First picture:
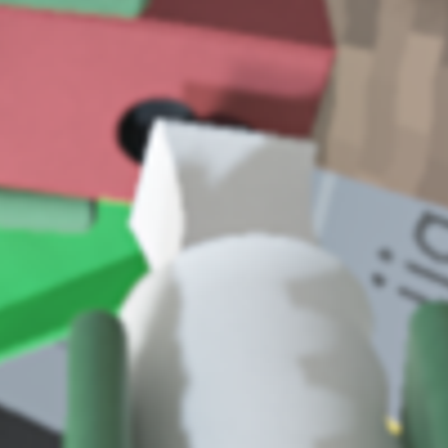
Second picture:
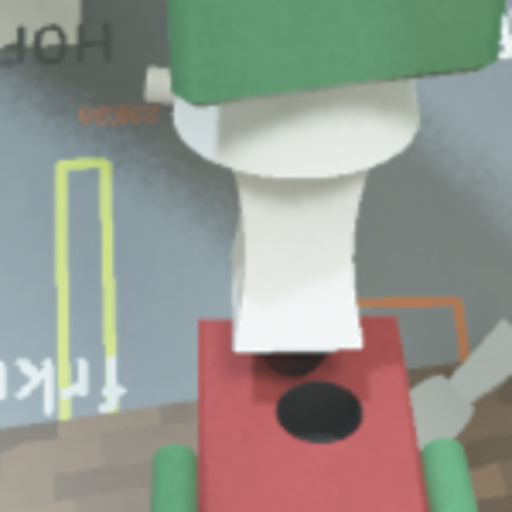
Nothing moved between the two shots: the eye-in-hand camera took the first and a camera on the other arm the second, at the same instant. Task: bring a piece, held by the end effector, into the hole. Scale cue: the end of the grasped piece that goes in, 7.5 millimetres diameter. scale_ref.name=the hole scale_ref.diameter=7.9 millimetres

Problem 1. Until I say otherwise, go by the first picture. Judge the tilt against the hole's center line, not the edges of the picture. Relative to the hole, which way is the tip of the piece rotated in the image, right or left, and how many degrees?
Left, 2 degrees
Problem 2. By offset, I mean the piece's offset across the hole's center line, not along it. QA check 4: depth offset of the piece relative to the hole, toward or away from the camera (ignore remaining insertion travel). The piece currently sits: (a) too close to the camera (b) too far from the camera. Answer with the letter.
a
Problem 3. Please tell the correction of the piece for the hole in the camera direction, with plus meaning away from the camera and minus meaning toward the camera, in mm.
+0.9 mm
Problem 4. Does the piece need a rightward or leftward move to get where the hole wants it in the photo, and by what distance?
Leftward, 5.1 mm
